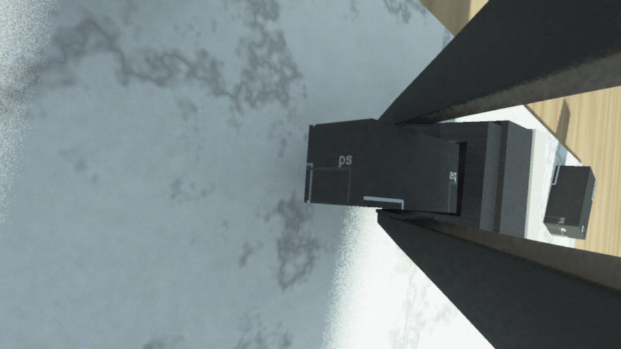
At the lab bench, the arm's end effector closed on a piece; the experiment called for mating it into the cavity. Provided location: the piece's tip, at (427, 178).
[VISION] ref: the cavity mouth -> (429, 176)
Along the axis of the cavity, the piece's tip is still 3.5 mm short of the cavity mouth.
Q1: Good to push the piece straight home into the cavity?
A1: No. Roll the piece 2.5° clockwise, as seen from its back end. Shift the piece 1.4 mm away from the viewer. Then push it straight in.
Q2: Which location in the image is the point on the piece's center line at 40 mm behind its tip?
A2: (347, 164)
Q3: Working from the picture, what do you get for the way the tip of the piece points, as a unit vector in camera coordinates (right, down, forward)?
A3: [0.70, 0.10, 0.70]
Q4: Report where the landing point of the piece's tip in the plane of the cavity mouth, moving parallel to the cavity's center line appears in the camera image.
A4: (433, 179)
